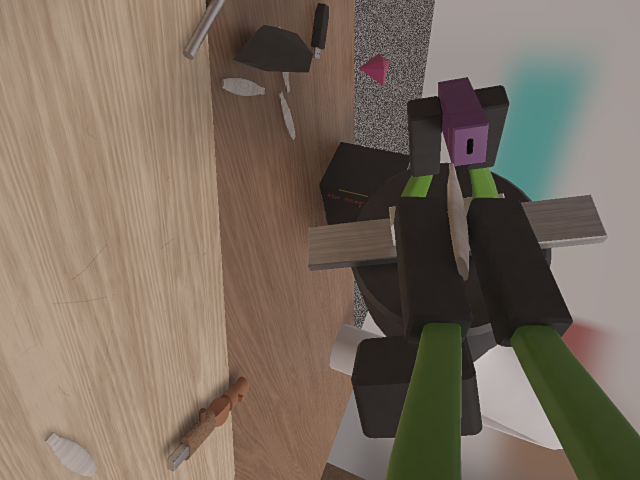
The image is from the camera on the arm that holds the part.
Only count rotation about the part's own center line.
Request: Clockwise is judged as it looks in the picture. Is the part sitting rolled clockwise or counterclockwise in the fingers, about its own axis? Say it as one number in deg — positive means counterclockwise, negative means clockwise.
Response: 21

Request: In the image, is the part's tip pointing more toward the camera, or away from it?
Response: Away
